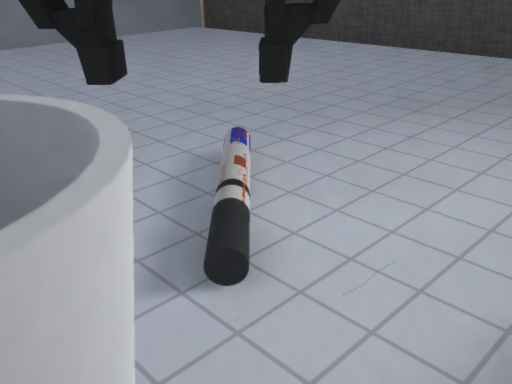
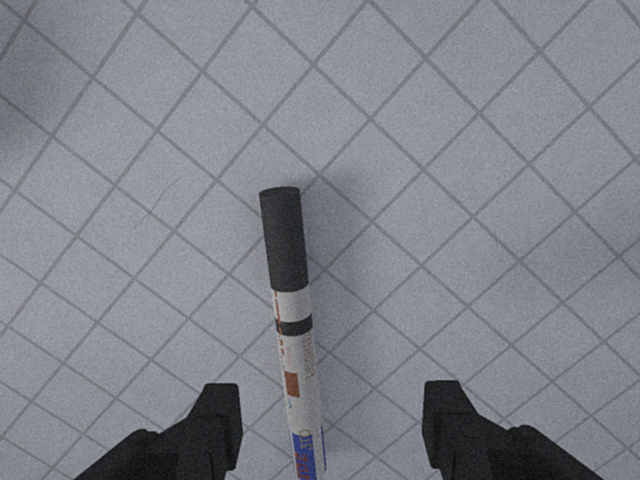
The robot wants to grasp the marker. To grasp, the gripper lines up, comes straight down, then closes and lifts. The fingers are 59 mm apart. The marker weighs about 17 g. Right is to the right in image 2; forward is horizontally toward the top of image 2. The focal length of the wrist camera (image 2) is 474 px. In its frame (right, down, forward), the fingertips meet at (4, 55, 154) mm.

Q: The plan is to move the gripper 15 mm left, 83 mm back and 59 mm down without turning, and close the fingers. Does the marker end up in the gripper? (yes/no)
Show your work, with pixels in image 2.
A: Open fingertips: (240, 465) and (358, 464)
Their height above the table: 3 mm
Way in: clear.
The fingers overlap it by 13 mm from their tips.
Width at the pads: 15 mm
Once gripped, the pads press on it head-on.
Weight: about 17 g
Center of mass: (296, 344), 68 mm horizontally from the middle of where it's gripped
The pads can hold that.
Answer: yes

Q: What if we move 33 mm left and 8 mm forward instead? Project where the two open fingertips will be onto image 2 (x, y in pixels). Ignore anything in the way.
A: (138, 389) and (322, 386)

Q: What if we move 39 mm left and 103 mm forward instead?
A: (62, 76) and (295, 70)
